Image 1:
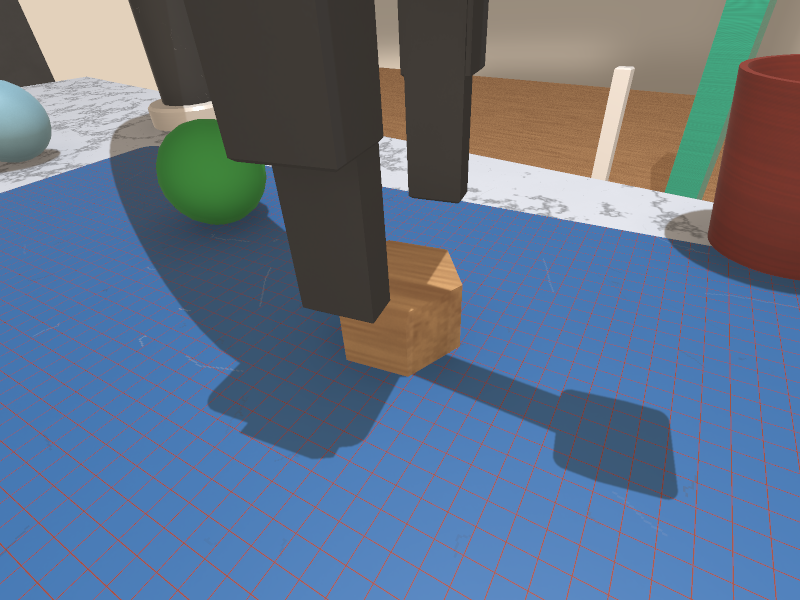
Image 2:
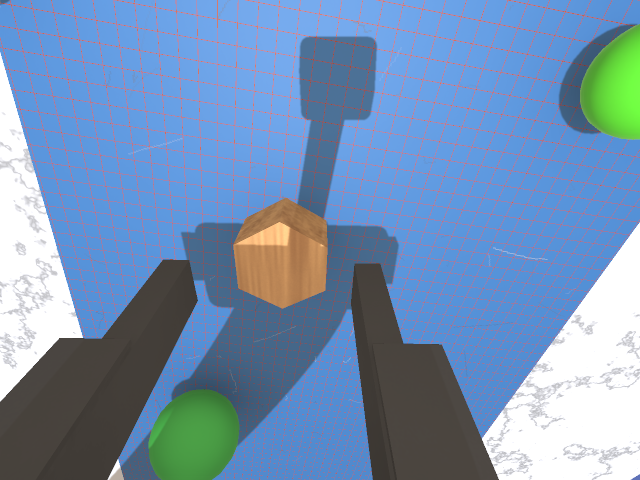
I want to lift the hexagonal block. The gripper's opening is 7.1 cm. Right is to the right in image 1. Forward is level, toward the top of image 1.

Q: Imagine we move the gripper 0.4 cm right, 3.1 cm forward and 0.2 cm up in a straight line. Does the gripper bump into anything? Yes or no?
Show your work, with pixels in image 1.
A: Path of the gripper's tip: [401, 241] to [411, 200]
Height above the table: 4.1 cm to 4.3 cm
Nothing is in the way.
Answer: No
